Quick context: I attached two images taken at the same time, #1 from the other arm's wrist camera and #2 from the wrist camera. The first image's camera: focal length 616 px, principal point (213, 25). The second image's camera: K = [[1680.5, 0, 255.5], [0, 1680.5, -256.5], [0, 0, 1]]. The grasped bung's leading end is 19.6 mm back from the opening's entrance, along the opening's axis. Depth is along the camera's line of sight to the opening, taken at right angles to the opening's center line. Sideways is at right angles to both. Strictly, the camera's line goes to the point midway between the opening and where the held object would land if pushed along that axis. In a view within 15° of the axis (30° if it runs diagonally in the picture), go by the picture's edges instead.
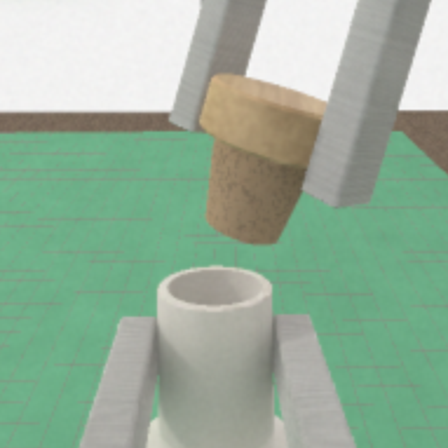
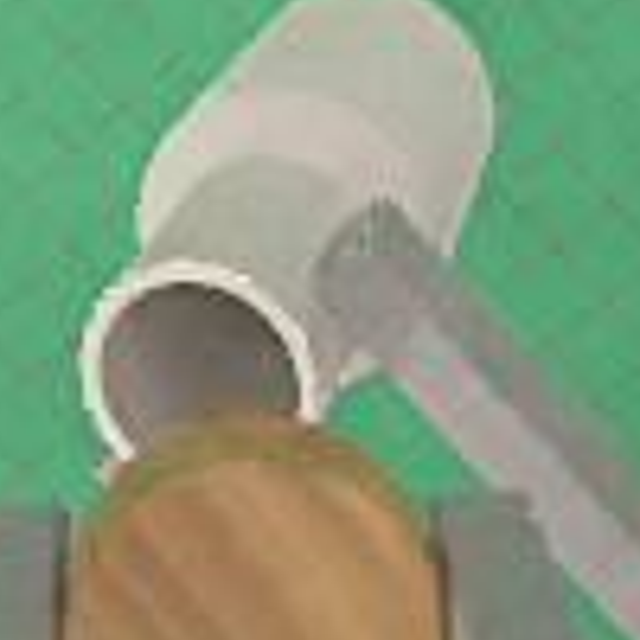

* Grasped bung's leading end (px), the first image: (241, 226)
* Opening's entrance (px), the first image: (214, 286)
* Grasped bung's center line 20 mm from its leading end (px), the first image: (261, 157)
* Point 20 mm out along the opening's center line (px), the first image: (214, 216)
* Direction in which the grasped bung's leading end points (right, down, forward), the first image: [-0.27, 0.96, 0.06]
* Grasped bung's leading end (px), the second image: (249, 490)
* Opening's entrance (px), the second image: (198, 382)
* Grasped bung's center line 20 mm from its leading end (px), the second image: (250, 574)
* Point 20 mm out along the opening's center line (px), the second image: (148, 463)
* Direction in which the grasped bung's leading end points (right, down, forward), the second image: [-0.01, 0.00, 1.00]
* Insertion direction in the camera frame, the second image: [0.26, -0.12, 0.96]
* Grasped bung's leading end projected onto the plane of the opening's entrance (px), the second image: (289, 408)
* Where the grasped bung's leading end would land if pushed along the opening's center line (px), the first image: (242, 299)

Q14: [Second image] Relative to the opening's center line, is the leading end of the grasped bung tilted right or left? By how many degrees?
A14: 11 deg left

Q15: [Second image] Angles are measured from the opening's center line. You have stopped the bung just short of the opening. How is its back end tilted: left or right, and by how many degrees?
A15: Right, 11°

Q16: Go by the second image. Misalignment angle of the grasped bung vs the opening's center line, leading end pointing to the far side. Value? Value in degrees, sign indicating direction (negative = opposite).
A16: 14

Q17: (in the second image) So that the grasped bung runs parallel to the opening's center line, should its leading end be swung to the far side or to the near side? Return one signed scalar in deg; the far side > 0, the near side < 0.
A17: -14
